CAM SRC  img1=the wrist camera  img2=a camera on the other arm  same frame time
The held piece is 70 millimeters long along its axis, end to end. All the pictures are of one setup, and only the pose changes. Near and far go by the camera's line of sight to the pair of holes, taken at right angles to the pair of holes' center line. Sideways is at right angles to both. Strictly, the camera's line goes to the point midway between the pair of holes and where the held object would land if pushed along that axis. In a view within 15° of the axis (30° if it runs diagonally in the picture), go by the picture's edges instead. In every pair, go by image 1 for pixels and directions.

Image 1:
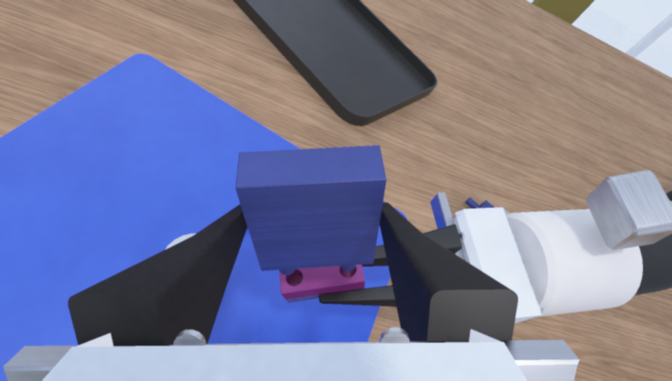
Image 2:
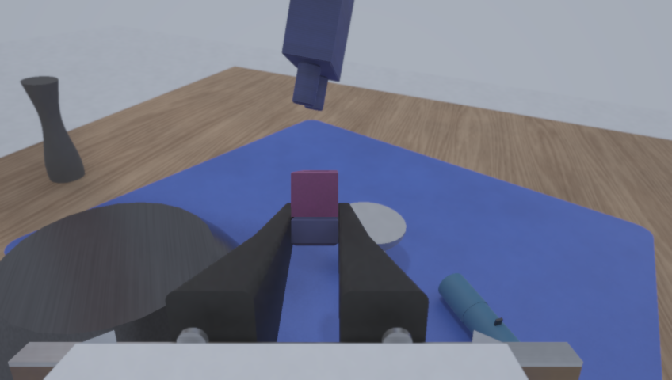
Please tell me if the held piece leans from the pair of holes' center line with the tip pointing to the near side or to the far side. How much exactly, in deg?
9.2 degrees to the near side
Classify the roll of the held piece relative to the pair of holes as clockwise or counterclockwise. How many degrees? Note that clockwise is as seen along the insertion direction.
3.3 degrees clockwise
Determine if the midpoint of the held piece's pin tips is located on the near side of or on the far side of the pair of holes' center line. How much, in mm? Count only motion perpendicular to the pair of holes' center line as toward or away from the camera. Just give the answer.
3 mm to the near side
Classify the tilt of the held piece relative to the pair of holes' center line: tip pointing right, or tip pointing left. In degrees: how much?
7.4 degrees left
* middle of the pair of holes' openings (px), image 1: (320, 273)
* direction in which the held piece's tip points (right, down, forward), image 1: [0.00, 0.62, 0.79]

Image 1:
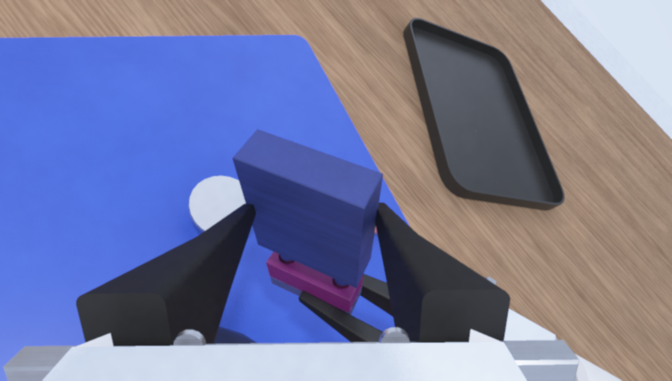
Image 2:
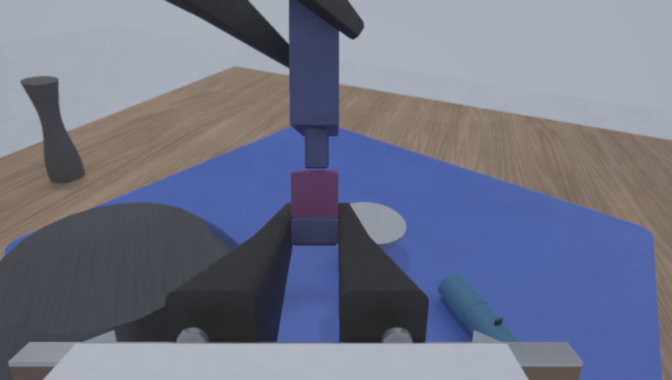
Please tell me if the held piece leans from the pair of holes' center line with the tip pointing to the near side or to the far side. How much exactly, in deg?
0.0 degrees
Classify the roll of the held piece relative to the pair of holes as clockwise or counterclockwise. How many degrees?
0.0 degrees
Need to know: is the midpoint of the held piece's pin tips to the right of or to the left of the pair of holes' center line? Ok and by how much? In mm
0 mm
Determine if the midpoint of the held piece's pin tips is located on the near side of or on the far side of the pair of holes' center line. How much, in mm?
0 mm
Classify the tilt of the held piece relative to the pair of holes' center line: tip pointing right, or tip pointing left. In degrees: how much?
0.0 degrees
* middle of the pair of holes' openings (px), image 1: (314, 267)
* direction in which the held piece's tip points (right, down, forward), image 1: [0.00, 0.61, 0.79]

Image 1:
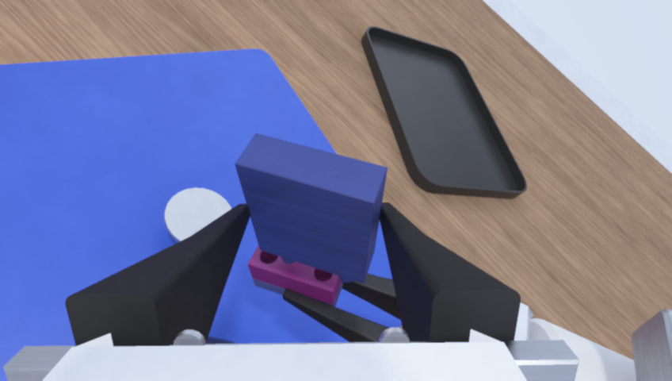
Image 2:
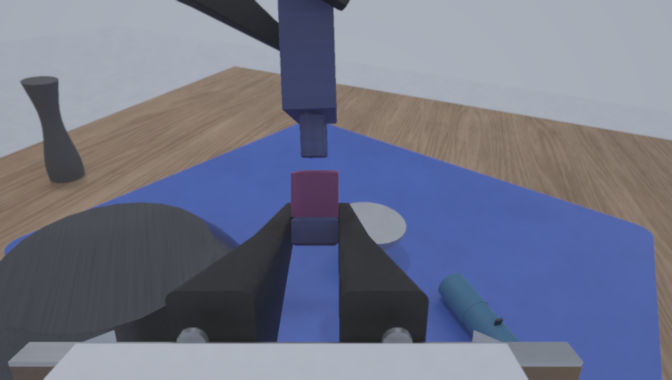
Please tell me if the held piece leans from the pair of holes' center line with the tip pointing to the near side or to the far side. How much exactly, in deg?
2.0 degrees to the far side
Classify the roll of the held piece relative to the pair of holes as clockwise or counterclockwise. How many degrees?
0.3 degrees clockwise
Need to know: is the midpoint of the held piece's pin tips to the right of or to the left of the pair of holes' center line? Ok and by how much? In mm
10 mm right
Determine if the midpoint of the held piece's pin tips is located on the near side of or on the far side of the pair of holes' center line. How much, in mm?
6 mm to the near side
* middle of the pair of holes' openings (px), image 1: (295, 263)
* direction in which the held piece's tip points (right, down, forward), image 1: [0.00, 0.62, 0.79]

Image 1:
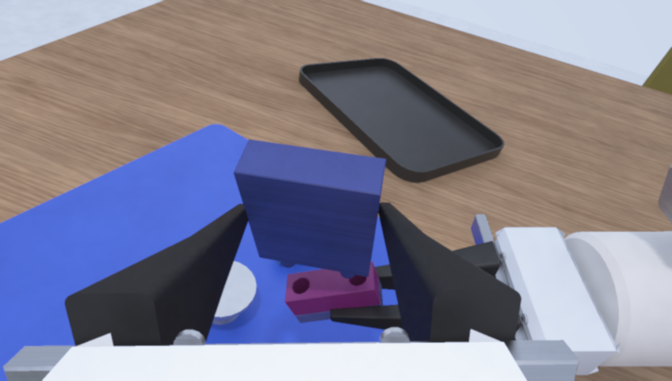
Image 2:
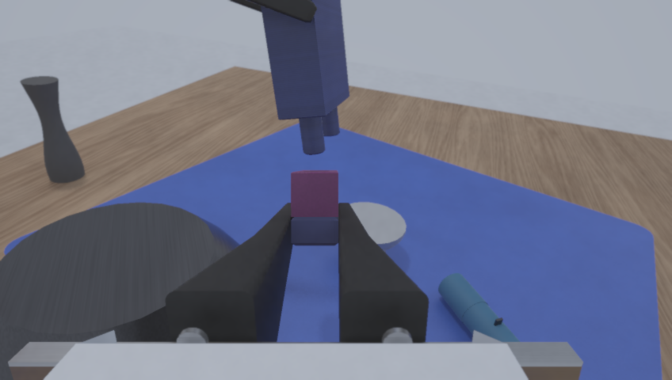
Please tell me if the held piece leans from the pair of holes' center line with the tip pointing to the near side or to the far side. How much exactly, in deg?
12.5 degrees to the far side
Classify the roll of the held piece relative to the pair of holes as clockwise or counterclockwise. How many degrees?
11.7 degrees clockwise
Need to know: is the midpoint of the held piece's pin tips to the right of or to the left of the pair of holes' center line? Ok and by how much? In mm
1 mm left
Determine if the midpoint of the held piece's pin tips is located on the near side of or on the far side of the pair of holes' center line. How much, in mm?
3 mm to the far side
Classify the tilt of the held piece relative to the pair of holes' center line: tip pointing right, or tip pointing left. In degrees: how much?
11.3 degrees left
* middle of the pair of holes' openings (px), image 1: (328, 281)
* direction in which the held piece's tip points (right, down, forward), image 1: [0.00, 0.62, 0.79]

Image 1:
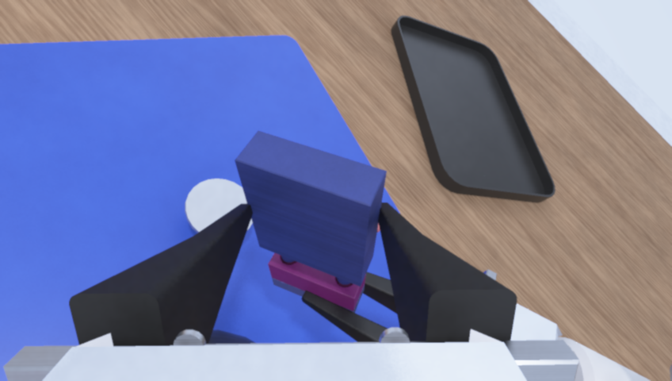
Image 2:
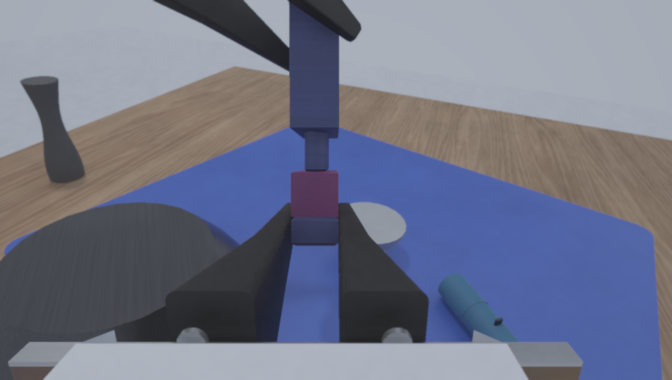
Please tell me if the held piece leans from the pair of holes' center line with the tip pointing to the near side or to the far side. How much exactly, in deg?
0.1 degrees to the near side
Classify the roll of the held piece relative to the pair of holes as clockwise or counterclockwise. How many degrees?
0.0 degrees
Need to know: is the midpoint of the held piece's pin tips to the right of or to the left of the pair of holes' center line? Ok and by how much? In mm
0 mm
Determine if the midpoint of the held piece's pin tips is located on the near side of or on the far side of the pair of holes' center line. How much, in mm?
0 mm
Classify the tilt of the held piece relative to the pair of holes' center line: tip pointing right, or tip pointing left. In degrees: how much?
0.1 degrees left
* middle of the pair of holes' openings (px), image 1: (317, 266)
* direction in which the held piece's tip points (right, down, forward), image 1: [0.00, 0.62, 0.79]

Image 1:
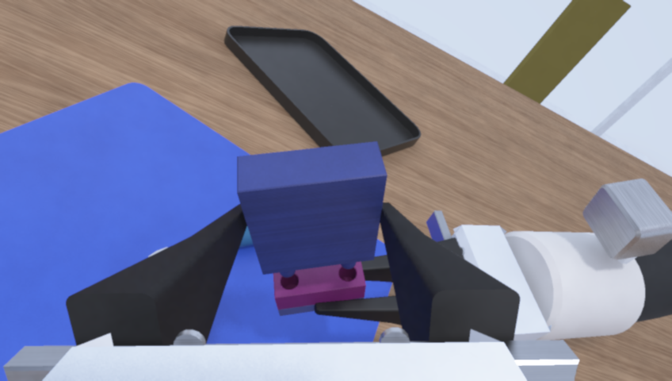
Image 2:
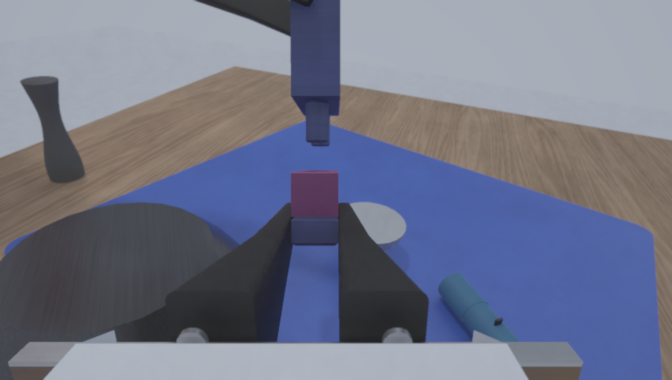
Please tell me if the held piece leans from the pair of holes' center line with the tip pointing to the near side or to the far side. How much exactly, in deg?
0.0 degrees
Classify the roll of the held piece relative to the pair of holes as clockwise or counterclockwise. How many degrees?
0.0 degrees
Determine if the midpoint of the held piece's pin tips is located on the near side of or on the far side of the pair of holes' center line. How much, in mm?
1 mm to the far side
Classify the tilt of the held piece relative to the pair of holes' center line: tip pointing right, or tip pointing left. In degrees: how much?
0.0 degrees
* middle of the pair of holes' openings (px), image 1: (318, 276)
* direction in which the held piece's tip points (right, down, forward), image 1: [0.00, 0.62, 0.79]
